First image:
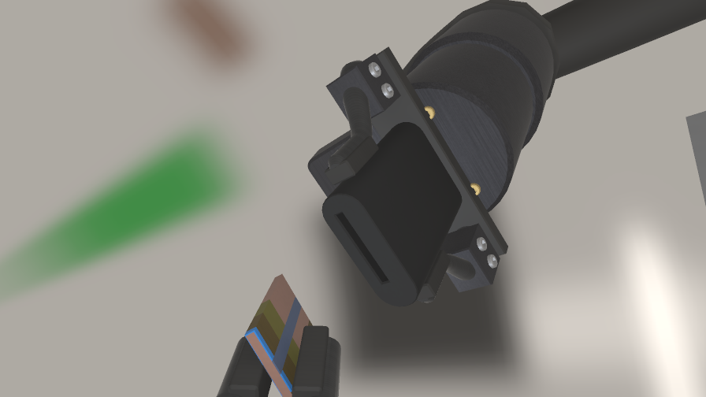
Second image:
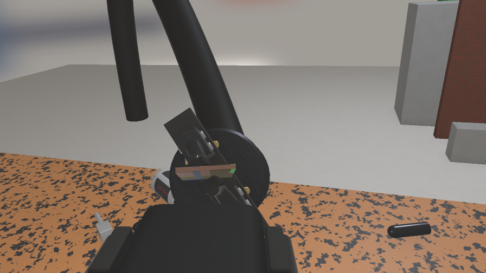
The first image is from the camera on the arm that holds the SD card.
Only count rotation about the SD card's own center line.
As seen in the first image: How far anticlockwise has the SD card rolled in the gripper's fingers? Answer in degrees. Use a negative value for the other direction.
30
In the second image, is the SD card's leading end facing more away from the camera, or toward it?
Toward
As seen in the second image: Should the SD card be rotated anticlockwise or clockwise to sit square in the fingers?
Anticlockwise
